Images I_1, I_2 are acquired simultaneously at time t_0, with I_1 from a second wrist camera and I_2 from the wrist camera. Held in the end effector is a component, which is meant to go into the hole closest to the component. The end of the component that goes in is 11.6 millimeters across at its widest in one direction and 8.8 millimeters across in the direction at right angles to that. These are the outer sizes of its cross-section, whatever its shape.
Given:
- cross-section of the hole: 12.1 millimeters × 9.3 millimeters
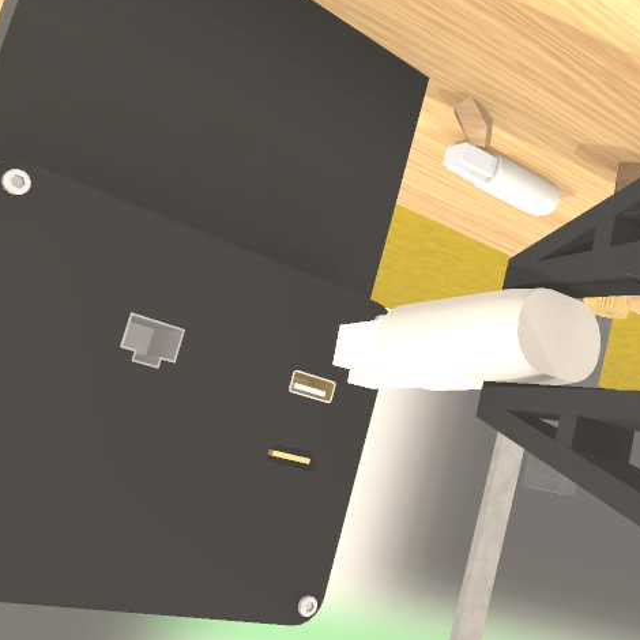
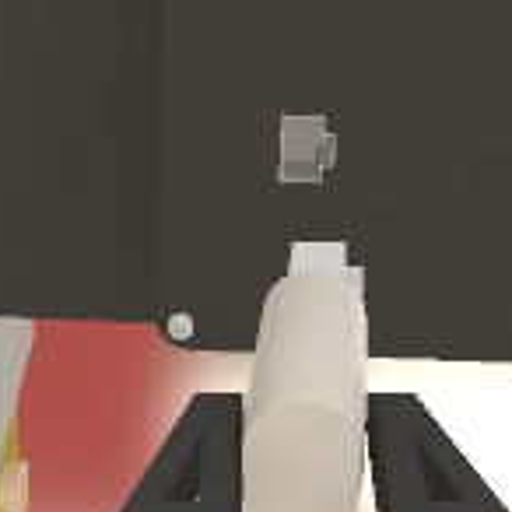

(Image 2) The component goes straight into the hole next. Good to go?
Not yet. Tilt the component's back end 5° right and 4° toward the top of the picture, pivoting on its leading end. Turn it 2° clockwise, as seen from its back end. Move the component 0.5 mm right and 1.1 mm toward the bottom of the picture. Then slide it straight in.
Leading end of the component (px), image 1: (365, 353)
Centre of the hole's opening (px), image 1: (153, 338)
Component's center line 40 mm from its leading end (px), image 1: (533, 338)
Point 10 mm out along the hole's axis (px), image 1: (173, 339)
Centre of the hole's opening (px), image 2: (301, 149)
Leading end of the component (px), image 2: (318, 283)
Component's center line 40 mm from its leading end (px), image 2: (303, 446)
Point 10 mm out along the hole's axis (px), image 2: (303, 162)
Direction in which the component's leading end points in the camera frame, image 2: [0.09, -0.29, 0.95]
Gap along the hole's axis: 78.1 mm
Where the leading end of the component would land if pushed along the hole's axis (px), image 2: (299, 143)
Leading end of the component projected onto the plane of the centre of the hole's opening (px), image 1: (158, 337)

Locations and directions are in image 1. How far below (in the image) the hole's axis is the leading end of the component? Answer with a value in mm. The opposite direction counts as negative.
-0.3
